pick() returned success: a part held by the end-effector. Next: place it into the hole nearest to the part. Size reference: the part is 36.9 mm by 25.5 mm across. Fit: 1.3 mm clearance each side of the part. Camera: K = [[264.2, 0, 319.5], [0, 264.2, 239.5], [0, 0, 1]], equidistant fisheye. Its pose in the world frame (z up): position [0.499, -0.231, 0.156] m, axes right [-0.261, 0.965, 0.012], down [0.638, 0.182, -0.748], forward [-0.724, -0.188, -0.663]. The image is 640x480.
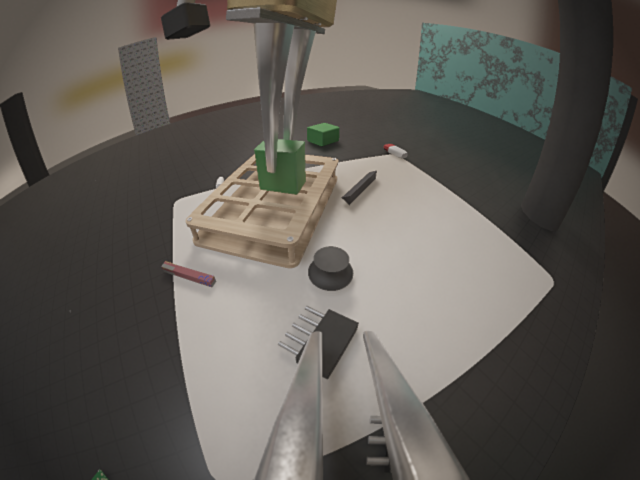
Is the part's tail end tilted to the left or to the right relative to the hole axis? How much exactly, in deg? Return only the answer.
Left, 1°
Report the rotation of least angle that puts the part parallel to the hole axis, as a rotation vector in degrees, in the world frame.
[0, -2, 0]
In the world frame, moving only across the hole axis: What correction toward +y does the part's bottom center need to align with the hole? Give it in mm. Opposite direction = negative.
0.0
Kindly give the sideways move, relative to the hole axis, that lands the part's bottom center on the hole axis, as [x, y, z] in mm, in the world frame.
[0.0, 0.0, 0.0]
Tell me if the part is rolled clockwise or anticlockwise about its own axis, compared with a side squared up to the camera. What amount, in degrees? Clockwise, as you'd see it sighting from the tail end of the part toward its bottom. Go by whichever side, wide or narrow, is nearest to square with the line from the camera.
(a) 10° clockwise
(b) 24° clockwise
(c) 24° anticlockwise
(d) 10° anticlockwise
b
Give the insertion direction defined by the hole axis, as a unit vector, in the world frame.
[0.00, 0.00, -1.00]
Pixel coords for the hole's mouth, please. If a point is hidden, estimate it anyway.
(283, 195)
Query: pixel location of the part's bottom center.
(283, 185)
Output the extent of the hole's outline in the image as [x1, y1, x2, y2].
[258, 185, 308, 206]
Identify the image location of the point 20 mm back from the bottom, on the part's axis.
(281, 165)
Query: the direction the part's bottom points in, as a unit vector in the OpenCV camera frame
[0.00, 0.72, 0.69]
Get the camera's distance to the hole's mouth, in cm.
24.8 cm
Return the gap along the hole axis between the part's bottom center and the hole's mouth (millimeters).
11.0 mm
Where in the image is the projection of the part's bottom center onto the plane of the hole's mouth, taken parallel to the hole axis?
(283, 195)
